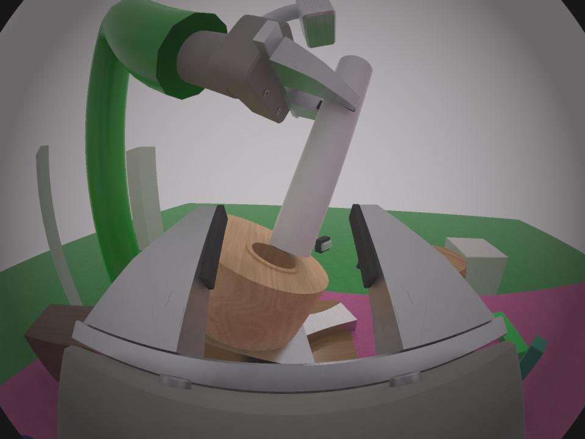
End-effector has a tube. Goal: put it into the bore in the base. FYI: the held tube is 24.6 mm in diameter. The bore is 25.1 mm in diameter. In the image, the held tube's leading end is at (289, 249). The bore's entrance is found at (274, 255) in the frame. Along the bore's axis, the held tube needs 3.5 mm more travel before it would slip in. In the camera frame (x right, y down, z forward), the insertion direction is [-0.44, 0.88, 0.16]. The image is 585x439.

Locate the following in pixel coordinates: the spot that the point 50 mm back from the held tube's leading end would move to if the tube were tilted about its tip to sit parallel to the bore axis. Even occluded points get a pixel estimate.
(330, 168)
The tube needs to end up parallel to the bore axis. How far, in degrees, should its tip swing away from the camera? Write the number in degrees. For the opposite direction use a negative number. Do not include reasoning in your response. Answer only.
8
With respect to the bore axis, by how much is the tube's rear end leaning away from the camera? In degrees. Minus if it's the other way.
8
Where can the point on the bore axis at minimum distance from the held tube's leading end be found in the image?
(276, 249)
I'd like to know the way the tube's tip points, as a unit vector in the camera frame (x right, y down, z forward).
[-0.35, 0.94, 0.01]
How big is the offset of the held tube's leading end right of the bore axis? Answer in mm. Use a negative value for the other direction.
5.9
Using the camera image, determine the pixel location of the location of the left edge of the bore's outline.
(252, 244)
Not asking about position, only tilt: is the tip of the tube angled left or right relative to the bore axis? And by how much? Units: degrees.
right, 7°
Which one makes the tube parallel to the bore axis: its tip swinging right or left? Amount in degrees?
left, 7°
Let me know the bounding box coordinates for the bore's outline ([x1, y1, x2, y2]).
[251, 242, 295, 268]
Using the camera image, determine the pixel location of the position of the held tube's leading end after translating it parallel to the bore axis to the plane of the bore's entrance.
(286, 254)
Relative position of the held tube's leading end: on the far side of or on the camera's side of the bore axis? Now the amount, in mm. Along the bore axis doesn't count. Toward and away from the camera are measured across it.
far side, 10.5 mm
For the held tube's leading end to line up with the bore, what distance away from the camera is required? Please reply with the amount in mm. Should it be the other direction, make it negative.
-10.5
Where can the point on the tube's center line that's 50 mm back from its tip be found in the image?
(319, 166)
